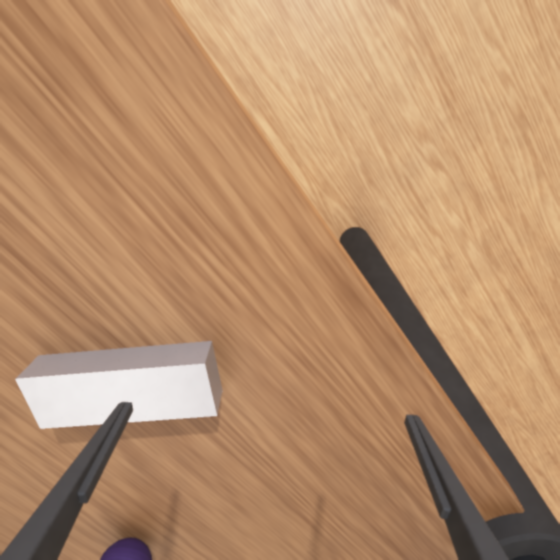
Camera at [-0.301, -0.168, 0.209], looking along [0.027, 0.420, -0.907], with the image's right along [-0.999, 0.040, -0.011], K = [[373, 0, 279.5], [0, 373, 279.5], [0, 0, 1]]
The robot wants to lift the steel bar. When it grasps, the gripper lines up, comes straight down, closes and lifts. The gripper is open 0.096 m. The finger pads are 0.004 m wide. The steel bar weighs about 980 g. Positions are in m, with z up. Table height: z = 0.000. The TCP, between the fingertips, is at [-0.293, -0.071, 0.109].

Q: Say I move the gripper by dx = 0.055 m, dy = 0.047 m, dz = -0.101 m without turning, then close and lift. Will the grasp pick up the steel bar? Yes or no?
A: No

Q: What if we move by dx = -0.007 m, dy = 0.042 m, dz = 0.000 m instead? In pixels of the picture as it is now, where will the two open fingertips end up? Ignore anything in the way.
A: [172, 485] and [411, 496]

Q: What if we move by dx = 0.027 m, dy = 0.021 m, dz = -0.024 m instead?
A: [103, 404] and [322, 414]
